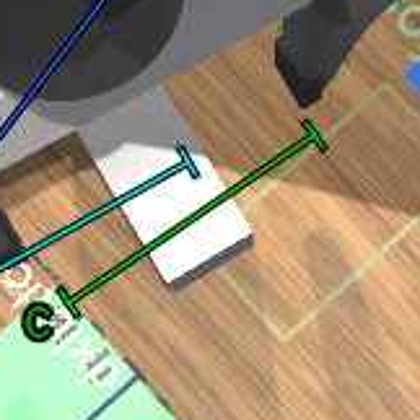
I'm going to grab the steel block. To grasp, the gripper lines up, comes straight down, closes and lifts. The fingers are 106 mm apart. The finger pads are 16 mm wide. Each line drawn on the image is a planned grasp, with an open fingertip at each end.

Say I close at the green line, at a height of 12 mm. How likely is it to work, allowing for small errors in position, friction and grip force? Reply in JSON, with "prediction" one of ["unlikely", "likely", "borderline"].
{"prediction": "likely"}
